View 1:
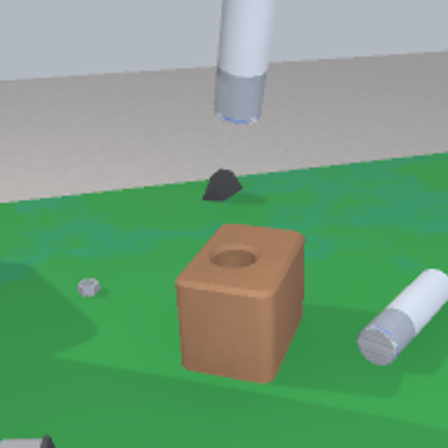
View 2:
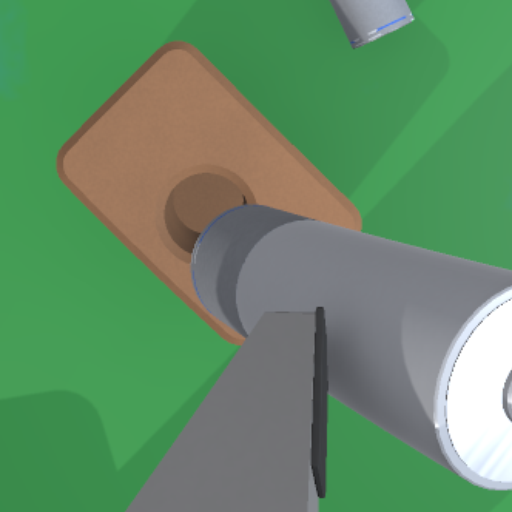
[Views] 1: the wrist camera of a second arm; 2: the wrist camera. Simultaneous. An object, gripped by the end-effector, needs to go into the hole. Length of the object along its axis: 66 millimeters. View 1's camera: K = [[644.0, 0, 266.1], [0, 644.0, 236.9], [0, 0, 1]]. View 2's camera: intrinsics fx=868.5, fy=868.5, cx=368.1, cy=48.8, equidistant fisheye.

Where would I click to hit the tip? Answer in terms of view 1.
[237, 112]
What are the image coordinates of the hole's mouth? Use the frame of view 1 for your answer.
[234, 255]
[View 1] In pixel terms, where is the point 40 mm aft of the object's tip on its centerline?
[248, 11]
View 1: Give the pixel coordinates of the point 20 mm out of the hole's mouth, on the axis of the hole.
[233, 213]
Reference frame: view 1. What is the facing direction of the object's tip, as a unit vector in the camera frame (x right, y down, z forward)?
[-0.13, 0.74, 0.66]
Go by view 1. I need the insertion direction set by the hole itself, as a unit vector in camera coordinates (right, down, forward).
[0.01, 0.90, 0.43]
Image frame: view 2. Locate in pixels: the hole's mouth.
[206, 216]
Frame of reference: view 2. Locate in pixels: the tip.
[249, 265]
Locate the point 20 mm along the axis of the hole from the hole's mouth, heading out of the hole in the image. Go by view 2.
[205, 227]
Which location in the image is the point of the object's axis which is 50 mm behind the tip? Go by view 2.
[433, 348]
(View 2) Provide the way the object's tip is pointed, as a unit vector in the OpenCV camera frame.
[-0.47, 0.06, 0.88]
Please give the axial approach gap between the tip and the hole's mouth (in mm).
64.9 mm
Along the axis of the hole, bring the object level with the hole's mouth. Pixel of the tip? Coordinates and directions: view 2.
[238, 217]
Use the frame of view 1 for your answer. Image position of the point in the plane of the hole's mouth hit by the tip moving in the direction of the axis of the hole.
[241, 262]
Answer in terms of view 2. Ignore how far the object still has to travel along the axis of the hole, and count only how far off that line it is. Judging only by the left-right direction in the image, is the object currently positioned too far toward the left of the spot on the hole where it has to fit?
No
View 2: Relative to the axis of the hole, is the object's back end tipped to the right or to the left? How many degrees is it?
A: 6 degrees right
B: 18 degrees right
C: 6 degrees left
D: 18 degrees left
B
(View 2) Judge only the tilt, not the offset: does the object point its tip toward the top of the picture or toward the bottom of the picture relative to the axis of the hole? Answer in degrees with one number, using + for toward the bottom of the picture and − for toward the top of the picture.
-1
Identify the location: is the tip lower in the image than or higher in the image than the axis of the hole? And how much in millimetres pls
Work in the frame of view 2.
Lower, 0.3 mm
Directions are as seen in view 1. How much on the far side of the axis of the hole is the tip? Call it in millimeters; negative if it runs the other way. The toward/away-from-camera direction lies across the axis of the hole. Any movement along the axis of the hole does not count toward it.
-6.4
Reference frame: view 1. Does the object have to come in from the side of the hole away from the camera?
No
